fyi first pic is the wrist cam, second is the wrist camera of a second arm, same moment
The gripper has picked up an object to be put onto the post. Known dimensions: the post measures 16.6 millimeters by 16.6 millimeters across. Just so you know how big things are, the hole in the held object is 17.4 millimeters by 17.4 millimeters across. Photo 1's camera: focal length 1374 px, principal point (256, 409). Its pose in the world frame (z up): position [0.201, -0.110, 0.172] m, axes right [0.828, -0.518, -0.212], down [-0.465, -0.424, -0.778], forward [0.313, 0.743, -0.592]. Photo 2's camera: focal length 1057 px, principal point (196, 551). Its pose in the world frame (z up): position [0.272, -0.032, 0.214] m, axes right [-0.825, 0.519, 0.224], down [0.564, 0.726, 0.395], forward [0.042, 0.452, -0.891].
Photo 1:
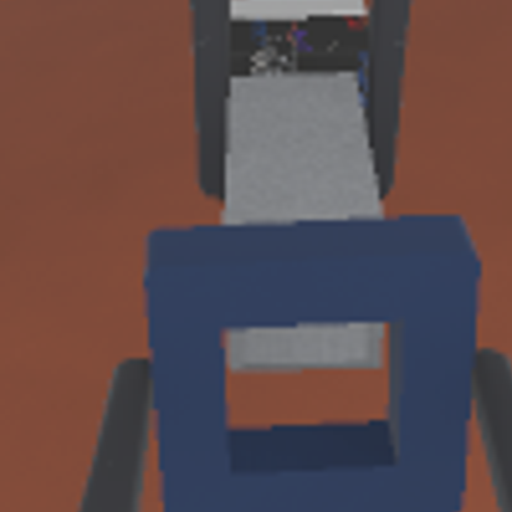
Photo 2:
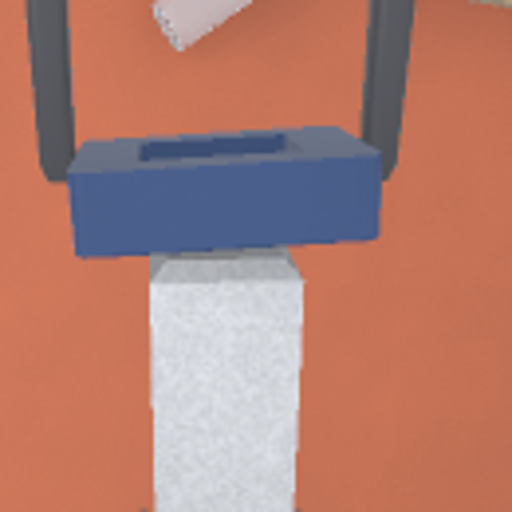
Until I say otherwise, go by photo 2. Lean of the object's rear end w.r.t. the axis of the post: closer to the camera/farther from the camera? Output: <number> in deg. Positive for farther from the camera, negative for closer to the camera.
1.9
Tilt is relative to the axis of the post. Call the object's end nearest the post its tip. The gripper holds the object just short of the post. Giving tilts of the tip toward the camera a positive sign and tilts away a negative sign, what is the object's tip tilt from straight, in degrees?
+1.9°
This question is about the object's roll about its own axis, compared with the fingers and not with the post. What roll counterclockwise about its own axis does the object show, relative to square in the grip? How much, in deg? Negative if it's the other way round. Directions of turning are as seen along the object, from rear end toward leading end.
-0.1
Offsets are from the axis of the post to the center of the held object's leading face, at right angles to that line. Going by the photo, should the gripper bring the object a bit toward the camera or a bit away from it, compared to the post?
A bit toward the camera, 4.6 mm.
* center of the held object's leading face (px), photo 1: (306, 356)
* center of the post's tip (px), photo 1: (305, 311)
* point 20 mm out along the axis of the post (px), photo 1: (312, 413)
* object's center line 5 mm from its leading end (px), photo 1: (310, 382)
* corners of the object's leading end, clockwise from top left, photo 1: (144, 227), (466, 211), (449, 469), (165, 484)
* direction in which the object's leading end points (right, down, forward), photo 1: [-0.05, -0.56, 0.83]
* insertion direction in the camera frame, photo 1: [0.00, -0.53, 0.85]
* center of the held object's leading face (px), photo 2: (219, 223)
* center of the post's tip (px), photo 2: (222, 245)
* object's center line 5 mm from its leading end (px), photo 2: (217, 178)
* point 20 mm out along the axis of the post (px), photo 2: (224, 49)
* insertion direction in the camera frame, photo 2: [0.00, 0.87, 0.48]
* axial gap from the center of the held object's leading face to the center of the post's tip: 1.5 mm
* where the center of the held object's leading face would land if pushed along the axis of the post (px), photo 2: (219, 236)
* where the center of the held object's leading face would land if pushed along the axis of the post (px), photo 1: (306, 349)
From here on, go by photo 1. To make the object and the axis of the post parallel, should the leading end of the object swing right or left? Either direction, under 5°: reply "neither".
neither
